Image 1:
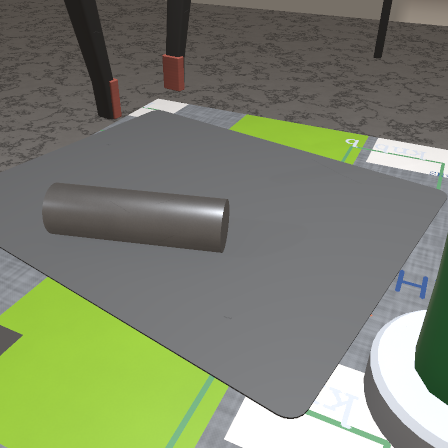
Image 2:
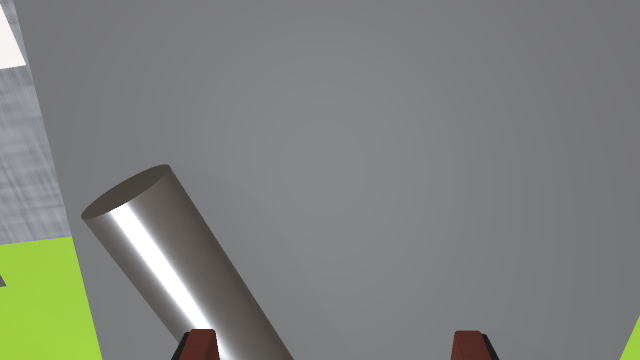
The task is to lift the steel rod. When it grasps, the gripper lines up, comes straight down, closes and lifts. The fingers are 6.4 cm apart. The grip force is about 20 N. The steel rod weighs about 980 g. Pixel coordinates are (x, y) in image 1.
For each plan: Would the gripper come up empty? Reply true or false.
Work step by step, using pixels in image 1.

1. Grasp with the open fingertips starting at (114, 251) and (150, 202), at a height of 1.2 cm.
Way in: clear.
The fingers overlap it by 2.4 cm from their tips.
Width at the pads: 3.6 cm
Once gripped, the pads press on it head-on.
Weight: about 980 g
Center of mass: (138, 216), 0.3 cm horizontally from the middle of where it's gripped
The pads can hold that.
Answer: false
